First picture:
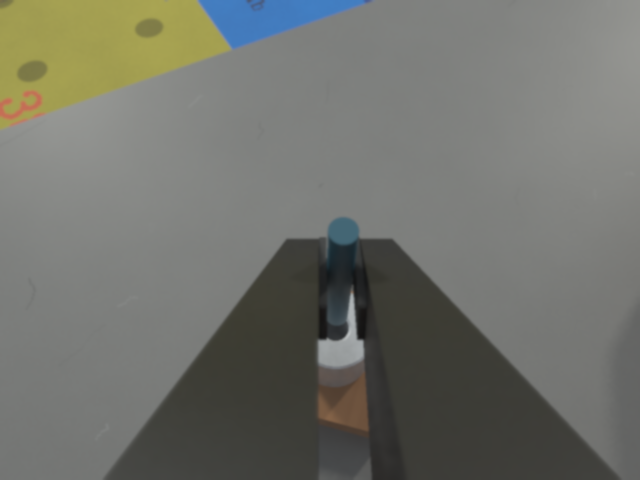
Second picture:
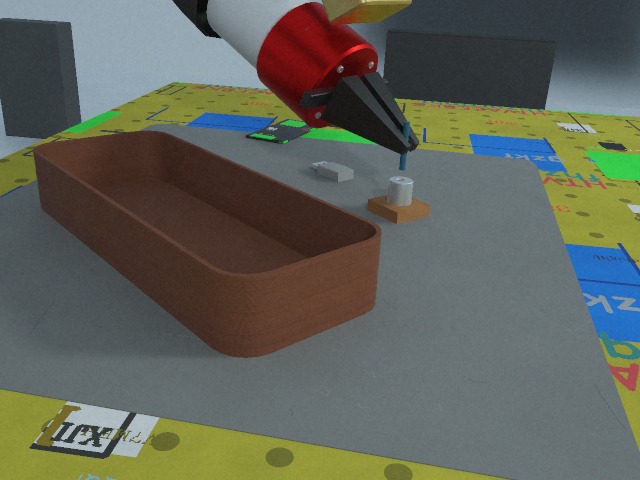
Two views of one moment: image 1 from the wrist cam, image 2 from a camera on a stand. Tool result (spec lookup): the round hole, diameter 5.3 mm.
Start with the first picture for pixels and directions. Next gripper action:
It's lined up and straight, so push it straight in.
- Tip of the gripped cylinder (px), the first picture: (336, 314)
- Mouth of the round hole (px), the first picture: (335, 327)
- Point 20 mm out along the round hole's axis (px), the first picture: (338, 286)
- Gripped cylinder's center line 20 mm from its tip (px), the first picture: (340, 268)
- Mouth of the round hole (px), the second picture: (401, 179)
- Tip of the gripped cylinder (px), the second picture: (402, 169)
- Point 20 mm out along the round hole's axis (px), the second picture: (404, 150)
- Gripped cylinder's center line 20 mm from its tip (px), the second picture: (405, 139)
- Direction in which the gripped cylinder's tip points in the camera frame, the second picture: [-0.05, 0.91, 0.40]
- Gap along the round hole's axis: 7.2 mm
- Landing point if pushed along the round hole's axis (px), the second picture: (401, 179)
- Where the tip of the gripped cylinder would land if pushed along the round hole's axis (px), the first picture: (335, 327)
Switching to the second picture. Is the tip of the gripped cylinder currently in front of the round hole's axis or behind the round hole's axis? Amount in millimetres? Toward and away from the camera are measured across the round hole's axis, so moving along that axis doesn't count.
0.0 mm
